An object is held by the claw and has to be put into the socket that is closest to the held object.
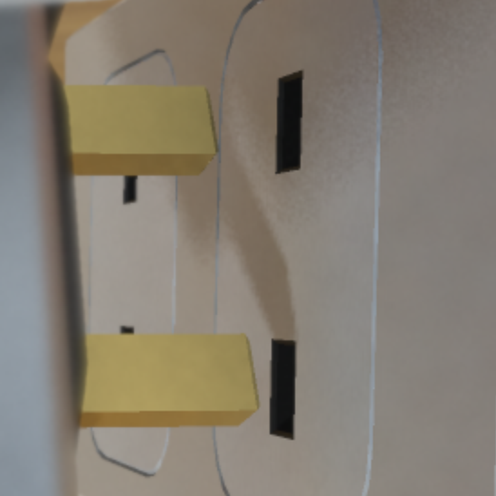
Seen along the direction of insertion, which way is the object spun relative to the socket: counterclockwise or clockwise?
It's spun counterclockwise.

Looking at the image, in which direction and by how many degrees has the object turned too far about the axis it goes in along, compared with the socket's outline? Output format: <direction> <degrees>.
counterclockwise 22

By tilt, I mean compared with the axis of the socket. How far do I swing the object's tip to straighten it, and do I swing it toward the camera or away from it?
4°, toward the camera

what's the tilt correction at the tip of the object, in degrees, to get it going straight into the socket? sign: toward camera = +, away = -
+4°

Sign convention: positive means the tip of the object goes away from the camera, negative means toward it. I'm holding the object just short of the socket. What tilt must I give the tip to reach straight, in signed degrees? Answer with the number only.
-4

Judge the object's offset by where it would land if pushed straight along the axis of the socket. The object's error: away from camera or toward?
Toward the camera.

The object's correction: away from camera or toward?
Away from the camera.
